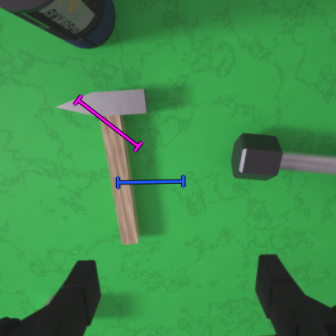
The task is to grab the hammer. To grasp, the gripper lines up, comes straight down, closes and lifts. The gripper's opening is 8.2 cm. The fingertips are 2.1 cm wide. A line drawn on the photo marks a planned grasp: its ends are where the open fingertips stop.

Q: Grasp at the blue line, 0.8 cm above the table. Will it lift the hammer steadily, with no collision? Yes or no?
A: No
